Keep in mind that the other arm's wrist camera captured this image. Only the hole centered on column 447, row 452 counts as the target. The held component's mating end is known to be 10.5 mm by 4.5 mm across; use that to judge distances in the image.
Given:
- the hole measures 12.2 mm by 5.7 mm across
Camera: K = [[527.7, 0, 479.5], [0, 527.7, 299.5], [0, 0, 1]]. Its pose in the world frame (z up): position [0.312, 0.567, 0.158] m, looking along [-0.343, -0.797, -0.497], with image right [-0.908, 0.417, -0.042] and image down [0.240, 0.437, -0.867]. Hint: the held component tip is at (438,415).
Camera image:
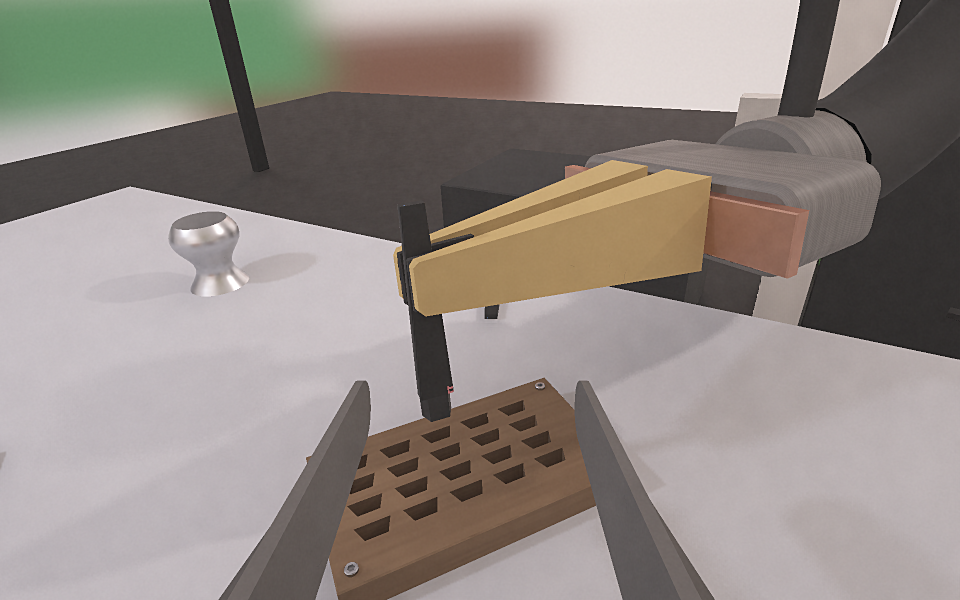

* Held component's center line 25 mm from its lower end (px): (430,352)
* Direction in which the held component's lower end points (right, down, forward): [0.07, 0.90, 0.42]
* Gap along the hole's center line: 23.7 mm
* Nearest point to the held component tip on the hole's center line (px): (442,403)
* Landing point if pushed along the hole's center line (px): (444,465)
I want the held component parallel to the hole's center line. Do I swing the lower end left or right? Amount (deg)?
1° left
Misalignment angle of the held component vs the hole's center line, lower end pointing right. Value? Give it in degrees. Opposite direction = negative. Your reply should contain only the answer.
1
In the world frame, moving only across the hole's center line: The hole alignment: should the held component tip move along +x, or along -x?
-x
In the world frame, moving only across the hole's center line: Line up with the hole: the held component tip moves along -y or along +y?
-y
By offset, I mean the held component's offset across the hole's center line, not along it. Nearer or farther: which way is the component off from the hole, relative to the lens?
Nearer
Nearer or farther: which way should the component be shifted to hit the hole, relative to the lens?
Farther
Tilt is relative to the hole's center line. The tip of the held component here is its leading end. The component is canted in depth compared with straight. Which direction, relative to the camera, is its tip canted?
Toward the camera
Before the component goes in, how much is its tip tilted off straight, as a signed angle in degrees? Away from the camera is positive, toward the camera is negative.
-5°
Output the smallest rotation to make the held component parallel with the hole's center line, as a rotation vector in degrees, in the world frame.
[-5, 0, 0]
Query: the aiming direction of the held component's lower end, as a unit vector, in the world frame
[0.01, 0.09, -1.00]
